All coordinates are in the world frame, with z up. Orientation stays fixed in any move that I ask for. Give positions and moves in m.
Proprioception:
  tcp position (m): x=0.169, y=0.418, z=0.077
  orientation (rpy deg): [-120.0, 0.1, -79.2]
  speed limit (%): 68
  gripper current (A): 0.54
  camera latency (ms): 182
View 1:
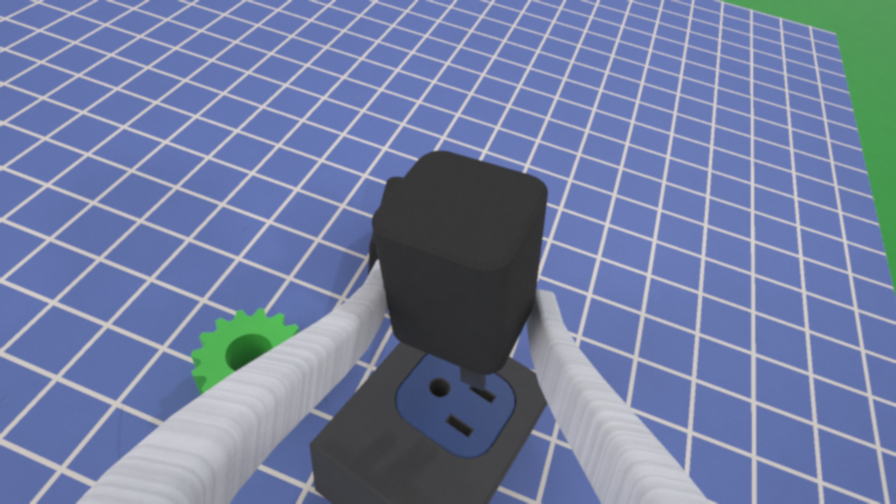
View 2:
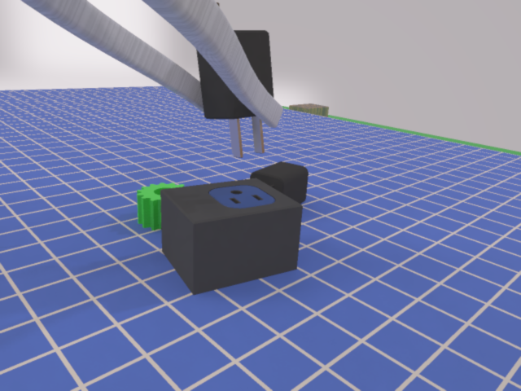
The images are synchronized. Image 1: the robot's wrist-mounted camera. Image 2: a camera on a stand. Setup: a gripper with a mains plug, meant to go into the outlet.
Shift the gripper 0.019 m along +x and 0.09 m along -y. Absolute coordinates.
x=0.188, y=0.328, z=0.077
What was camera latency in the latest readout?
182 ms
